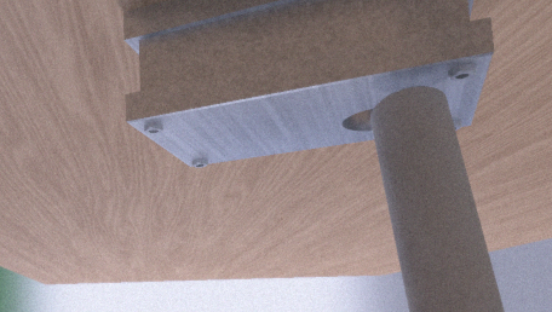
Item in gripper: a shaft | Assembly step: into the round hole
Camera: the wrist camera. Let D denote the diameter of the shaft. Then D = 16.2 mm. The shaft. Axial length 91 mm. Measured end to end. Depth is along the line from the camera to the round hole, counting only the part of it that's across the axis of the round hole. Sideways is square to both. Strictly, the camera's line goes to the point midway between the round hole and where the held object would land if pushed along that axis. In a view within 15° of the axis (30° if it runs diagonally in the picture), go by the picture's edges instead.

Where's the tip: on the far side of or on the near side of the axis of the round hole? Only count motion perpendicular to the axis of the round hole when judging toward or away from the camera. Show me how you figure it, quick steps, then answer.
Tip at [406, 106], round hole at [380, 119]
Gap along the axis ≈ 4.4 mm
Pushed straight in, it lands at [405, 88]
Its miss has a component of 26.4 px to the near side
Scale that way ≈ 1.31 px/mm
Offset = 26.4 / 1.31 = 20.2 mm
Final answer: Near side
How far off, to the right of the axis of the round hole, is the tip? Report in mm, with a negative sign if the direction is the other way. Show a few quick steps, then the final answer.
Tip at [406, 106], round hole at [380, 119]
Gap along the axis ≈ 4.4 mm
Pushed straight in, it lands at [405, 88]
Its miss has a component of 26.9 px right
Scale that way ≈ 4.45 px/mm
Offset = 26.9 / 4.45 = 6.0 mm
Final answer: 6.0
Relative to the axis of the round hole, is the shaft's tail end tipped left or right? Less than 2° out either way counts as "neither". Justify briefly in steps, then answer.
Tip at [406, 106]
30 mm back along its center line: [434, 221]
If it were straight, that would be at [417, 234]
The difference has a component of 16.2 px right
At about 5.15 px/mm, that's 16.2 / 5.15 = 3.1 mm
Its tail end leans asin(3.1 / 30) = 6° that way, so its tip points left
Final answer: Right
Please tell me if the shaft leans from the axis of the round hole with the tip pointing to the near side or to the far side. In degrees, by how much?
16° to the far side
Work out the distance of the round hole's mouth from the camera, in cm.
17.7 cm
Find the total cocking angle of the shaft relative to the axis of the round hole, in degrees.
17
